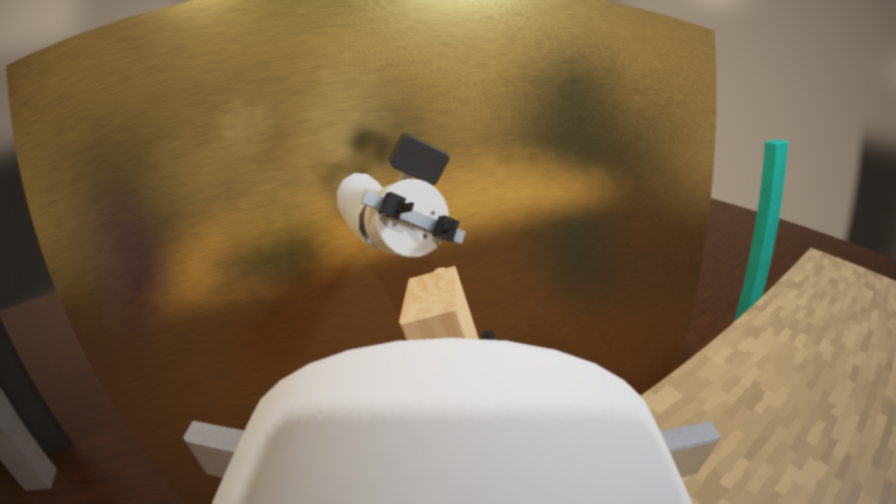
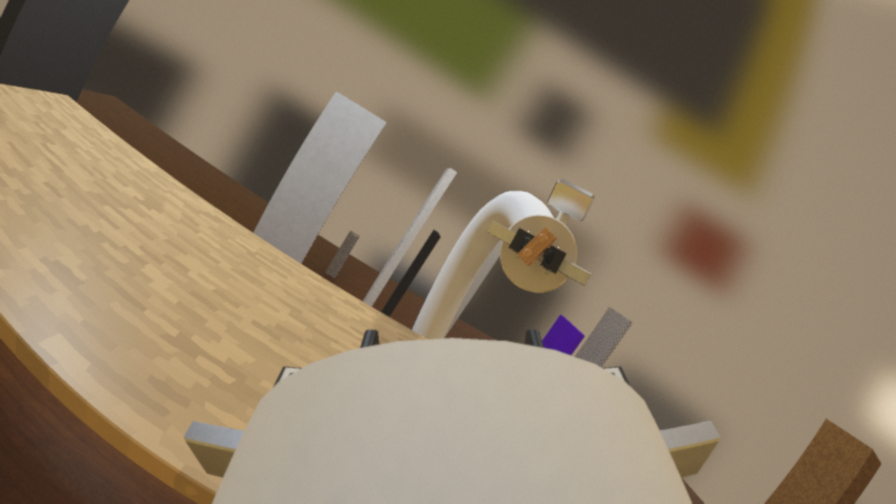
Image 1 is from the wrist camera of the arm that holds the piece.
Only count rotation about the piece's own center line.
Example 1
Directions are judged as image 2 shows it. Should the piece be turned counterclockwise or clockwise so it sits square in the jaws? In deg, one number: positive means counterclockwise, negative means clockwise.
17
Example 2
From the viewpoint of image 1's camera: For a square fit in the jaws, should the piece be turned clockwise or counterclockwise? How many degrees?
clockwise, 17°
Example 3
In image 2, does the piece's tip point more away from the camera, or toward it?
toward
